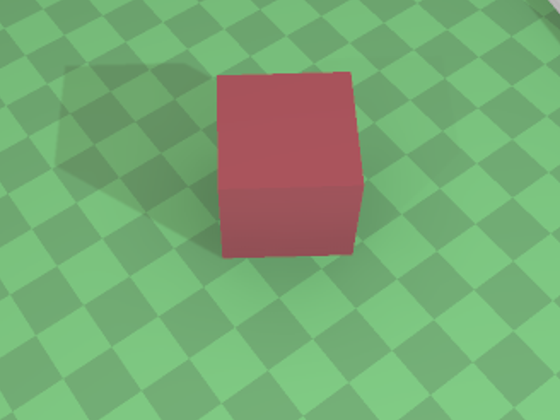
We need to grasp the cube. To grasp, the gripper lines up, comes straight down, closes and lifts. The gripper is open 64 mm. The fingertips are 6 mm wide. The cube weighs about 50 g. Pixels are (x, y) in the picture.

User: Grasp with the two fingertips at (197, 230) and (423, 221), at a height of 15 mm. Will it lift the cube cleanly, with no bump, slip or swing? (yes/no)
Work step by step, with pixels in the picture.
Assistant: Way in: clear.
The fingers overlap it by 24 mm from their tips.
Width at the pads: 38 mm
Once gripped, the pads press on it head-on.
Weight: about 50 g
Center of mass: (285, 166), 18 mm horizontally from the middle of where it's gripped
The pads can hold that.
Answer: yes
